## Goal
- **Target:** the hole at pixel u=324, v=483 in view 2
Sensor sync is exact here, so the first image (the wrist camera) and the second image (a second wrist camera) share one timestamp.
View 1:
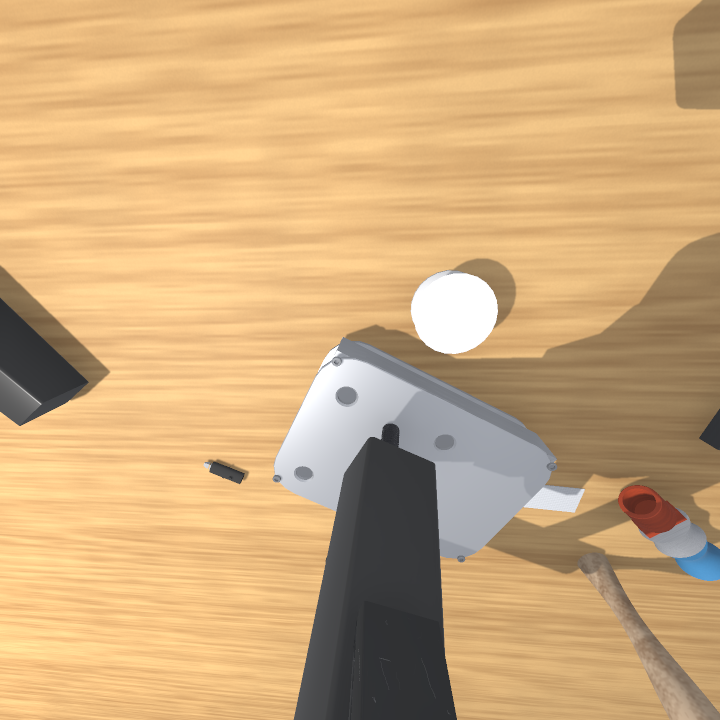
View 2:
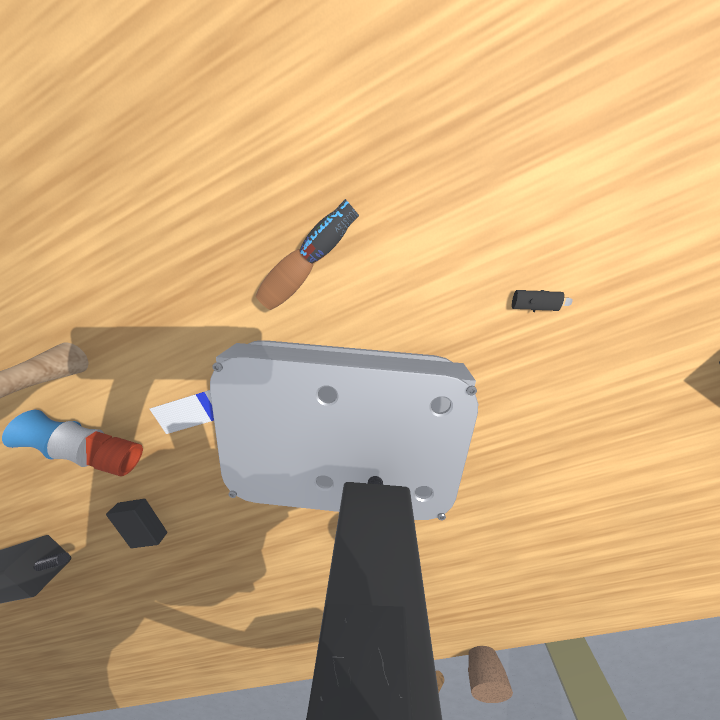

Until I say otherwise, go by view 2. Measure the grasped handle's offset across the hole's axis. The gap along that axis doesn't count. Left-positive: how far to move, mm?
25.9 mm

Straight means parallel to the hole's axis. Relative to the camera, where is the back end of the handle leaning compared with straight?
Toward the camera

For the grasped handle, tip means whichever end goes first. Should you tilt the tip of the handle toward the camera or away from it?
toward

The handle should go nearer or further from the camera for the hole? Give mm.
Further, 6.0 mm.
